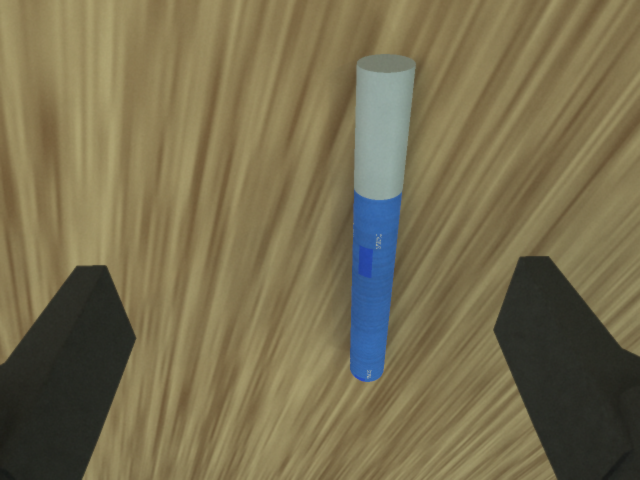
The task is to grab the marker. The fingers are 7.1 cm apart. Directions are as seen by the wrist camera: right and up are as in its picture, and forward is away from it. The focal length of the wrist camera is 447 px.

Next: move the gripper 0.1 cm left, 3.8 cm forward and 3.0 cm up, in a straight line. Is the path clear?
Yes

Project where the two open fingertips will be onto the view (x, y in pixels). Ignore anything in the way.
(180, 171) and (443, 166)

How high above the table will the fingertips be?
2.8 cm

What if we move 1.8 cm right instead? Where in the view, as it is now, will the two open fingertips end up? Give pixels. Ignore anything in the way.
(222, 304) and (603, 296)

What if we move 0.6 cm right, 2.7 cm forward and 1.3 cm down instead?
(197, 342) and (485, 336)

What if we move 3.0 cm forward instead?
(175, 287) and (456, 281)
